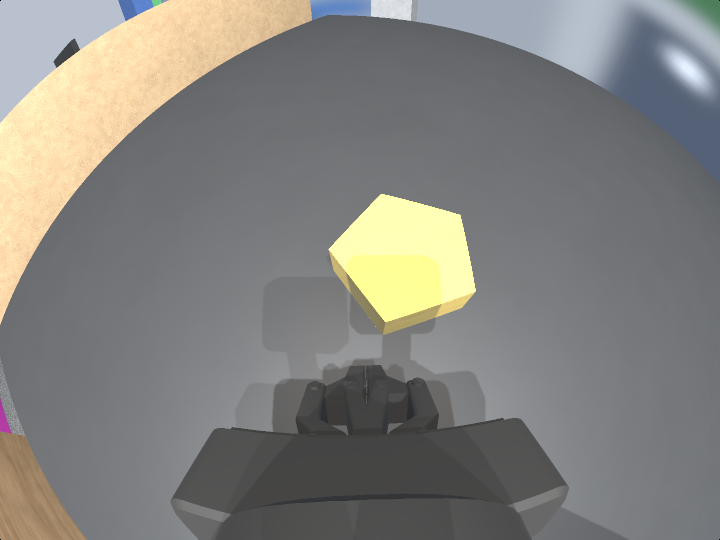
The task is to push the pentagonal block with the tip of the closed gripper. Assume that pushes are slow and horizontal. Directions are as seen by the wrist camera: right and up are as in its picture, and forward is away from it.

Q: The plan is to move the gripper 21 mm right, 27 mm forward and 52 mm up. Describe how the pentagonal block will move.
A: It slides along with almost no turn.

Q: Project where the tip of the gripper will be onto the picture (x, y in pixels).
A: (402, 271)

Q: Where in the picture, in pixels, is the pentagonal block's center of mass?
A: (405, 260)
